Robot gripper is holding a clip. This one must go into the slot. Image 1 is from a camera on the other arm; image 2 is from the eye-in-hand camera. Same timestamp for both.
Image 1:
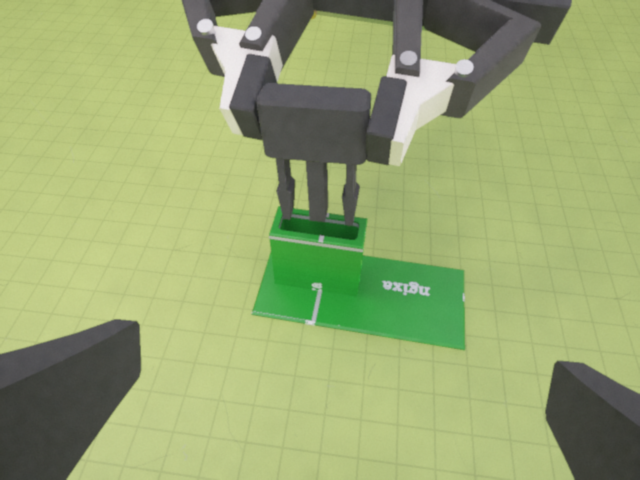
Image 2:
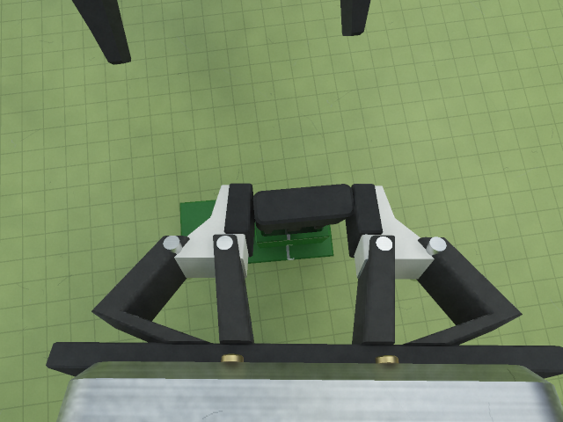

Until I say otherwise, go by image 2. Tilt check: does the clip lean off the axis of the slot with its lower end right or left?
Left
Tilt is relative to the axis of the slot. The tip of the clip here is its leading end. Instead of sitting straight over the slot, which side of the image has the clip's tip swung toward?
Left
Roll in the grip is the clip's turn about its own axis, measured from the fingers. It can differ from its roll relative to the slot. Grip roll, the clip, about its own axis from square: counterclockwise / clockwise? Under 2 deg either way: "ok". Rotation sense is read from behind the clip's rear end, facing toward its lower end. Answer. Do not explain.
Counterclockwise
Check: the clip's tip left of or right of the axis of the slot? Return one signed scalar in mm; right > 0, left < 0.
0.0
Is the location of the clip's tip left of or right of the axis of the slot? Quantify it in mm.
0.0 mm
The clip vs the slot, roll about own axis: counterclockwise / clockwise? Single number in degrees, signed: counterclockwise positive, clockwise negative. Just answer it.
1
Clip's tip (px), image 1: (319, 214)
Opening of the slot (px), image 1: (319, 225)
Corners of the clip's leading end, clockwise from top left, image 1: (287, 203), (355, 209), (352, 225), (282, 218)
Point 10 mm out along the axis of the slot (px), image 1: (319, 206)
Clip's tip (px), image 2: (292, 222)
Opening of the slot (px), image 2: (291, 224)
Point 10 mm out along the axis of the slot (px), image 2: (292, 220)
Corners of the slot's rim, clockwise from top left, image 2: (259, 217), (321, 211), (323, 231), (261, 236)
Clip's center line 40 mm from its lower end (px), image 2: (301, 207)
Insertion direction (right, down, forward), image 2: [0.00, 0.18, 0.98]
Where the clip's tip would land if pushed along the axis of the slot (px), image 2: (291, 224)
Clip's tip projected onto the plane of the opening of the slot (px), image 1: (319, 225)
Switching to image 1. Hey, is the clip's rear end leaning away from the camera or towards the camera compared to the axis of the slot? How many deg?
Away, 2 deg
